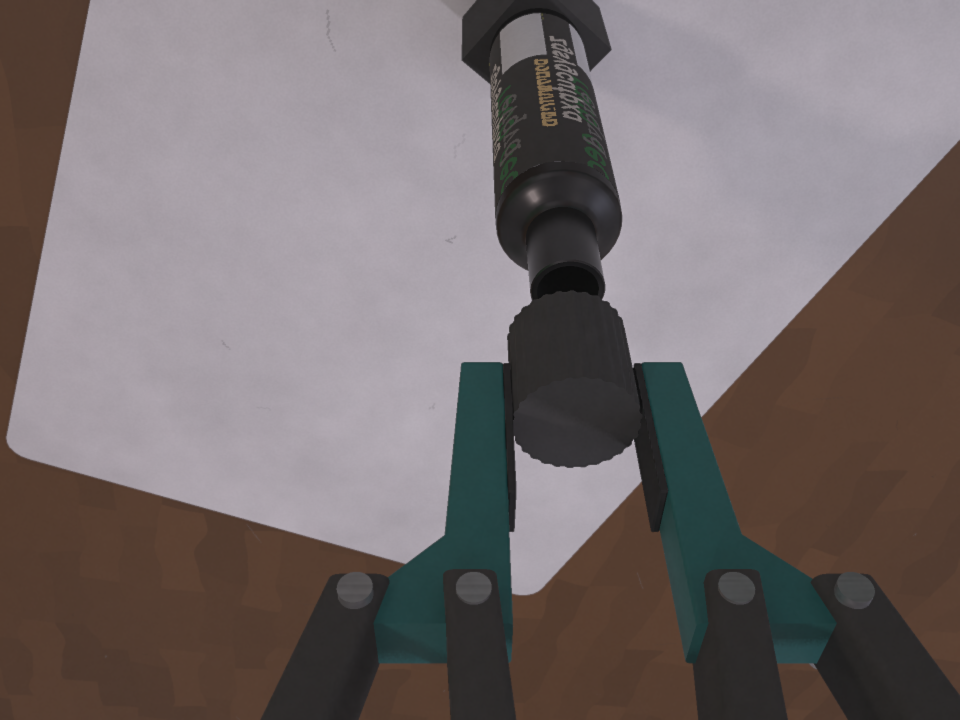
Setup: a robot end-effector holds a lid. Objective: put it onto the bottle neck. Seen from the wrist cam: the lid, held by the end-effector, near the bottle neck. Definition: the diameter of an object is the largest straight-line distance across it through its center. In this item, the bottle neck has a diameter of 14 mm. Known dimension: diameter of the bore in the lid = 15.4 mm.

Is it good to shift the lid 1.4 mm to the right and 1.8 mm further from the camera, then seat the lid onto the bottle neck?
No. That move goes the wrong way. Shift the lid 1.4 mm to the right and 1.8 mm nearer to the camera. Then slide it straight on.
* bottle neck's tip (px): (567, 291)
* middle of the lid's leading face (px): (565, 337)
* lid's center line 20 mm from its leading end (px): (575, 417)
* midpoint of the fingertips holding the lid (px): (569, 383)
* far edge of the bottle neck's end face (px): (571, 319)
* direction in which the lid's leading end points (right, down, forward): [0.00, -0.67, 0.75]
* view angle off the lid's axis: 41°
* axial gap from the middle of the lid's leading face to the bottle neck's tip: 10.9 mm
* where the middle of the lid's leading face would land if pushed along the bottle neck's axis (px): (561, 299)
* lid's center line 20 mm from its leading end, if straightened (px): (575, 417)
